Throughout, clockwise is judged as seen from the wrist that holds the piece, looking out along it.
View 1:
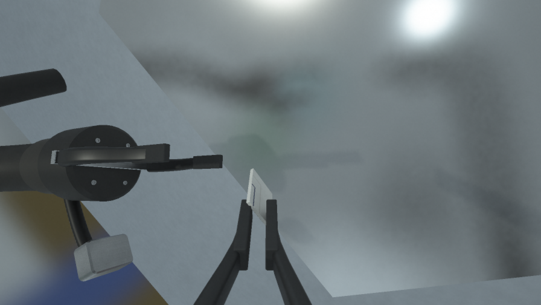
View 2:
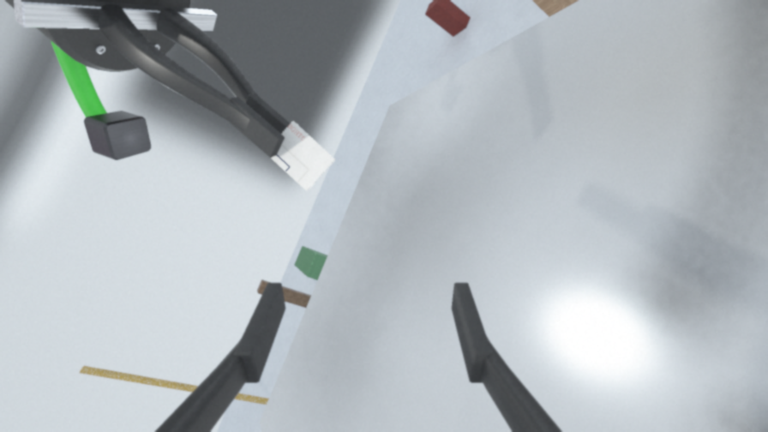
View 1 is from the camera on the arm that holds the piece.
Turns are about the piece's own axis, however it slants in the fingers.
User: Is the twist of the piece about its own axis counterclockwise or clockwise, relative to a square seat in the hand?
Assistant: counterclockwise

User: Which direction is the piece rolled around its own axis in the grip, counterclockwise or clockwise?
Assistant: counterclockwise
